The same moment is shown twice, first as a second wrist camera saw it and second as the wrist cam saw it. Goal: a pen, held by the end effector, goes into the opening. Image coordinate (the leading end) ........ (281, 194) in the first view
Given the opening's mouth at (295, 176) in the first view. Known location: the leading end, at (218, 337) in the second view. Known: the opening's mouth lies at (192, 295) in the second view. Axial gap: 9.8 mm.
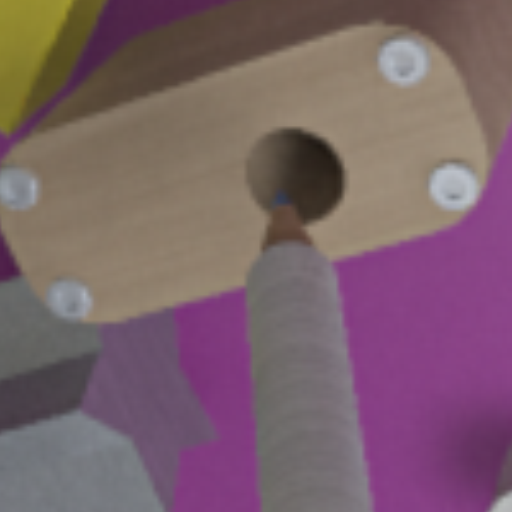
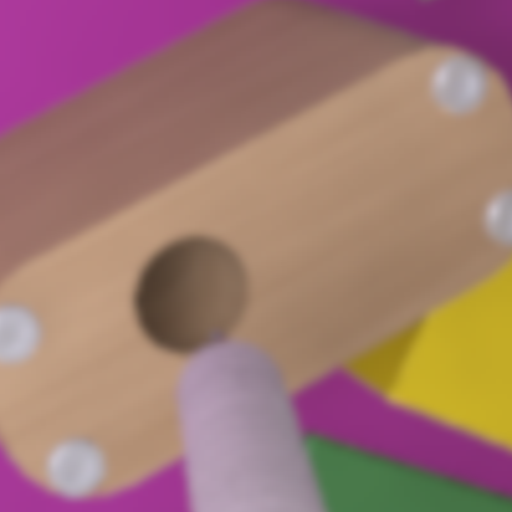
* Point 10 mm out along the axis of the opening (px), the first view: (274, 207)
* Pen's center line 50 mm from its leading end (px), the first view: (307, 428)
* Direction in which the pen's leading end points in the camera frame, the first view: [0.00, -0.52, 0.85]
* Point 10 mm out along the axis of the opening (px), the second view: (226, 320)
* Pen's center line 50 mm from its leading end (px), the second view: (252, 485)
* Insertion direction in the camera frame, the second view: [-0.31, -0.19, 0.93]
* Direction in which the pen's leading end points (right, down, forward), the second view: [0.00, -0.15, 0.99]
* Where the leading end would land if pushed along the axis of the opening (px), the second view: (185, 312)
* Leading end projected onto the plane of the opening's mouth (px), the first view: (301, 164)

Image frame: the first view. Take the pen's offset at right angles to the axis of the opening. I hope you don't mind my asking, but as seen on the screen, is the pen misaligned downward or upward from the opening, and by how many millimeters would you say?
Upward, 2 mm

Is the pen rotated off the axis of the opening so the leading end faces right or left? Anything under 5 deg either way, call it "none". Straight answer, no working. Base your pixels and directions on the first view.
Left

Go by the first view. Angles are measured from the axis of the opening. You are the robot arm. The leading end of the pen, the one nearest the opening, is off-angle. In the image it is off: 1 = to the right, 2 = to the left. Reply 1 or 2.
2

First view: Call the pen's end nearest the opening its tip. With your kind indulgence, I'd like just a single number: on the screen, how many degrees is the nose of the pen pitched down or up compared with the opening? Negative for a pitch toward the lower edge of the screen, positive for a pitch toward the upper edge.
+2.9°

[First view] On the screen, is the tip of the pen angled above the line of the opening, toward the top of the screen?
Yes
